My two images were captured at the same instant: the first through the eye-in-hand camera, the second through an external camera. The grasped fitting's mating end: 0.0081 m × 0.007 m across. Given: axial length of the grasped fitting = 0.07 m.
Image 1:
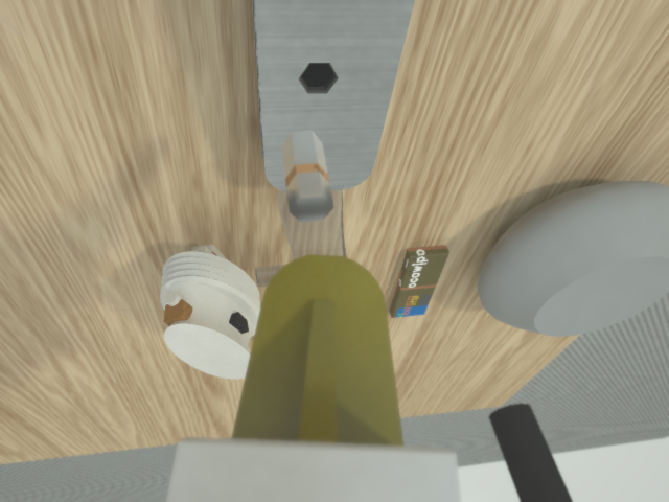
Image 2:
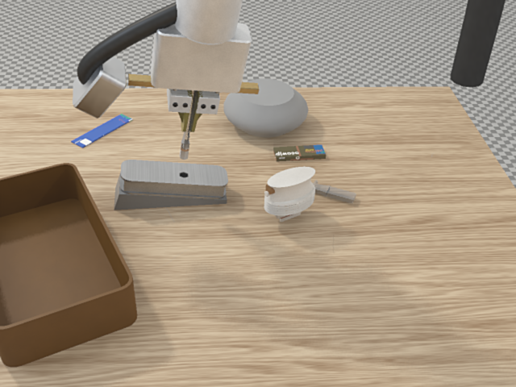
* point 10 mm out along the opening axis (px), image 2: (185, 166)
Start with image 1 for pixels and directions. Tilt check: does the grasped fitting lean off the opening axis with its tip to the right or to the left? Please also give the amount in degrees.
0.0°
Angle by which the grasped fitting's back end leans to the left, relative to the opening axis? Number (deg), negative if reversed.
0.0
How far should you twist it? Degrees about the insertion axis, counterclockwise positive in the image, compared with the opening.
-3.2
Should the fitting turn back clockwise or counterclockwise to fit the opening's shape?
clockwise
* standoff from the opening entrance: 24 mm
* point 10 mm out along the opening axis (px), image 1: (324, 107)
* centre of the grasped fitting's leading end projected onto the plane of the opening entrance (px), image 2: (180, 179)
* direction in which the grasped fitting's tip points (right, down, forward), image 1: [-0.14, -0.85, 0.50]
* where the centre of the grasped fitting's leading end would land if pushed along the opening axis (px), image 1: (290, 67)
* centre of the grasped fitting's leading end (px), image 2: (183, 157)
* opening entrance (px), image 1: (318, 78)
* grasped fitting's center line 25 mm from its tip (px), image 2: (186, 133)
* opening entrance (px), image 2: (183, 174)
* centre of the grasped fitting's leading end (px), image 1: (301, 143)
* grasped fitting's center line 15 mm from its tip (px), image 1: (310, 203)
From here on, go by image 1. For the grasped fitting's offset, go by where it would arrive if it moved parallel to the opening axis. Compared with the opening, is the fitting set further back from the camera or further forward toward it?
Further forward
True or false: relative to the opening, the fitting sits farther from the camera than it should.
False
